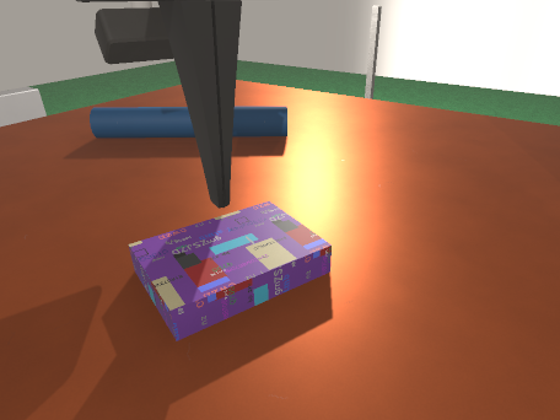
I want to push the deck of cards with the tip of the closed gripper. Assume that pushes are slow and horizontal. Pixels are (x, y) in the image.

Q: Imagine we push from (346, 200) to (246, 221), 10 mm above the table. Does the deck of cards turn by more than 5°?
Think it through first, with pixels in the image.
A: In the image, it goes mostly left.
The center of mass is at (231, 258).
The push's line passes above the center of mass.
Pushing left, above the center of mass, turns it counterclockwise.
Answer: Yes
